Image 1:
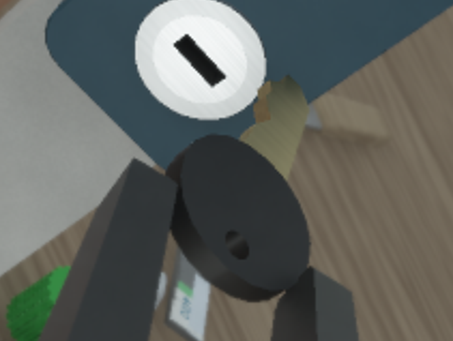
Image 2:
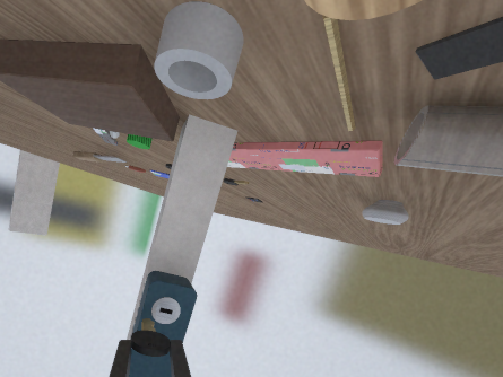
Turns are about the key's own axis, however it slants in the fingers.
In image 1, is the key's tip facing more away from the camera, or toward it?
away

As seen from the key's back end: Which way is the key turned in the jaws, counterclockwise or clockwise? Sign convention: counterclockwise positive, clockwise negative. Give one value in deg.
-10
